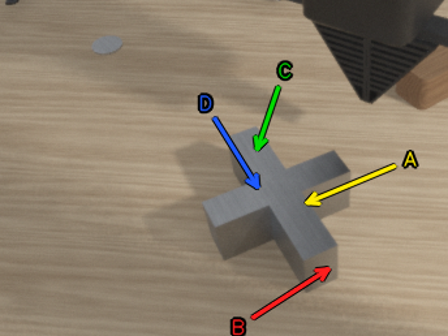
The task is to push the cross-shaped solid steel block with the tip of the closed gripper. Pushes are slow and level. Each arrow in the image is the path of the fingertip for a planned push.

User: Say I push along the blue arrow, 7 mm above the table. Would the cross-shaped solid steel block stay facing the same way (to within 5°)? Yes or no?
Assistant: Yes
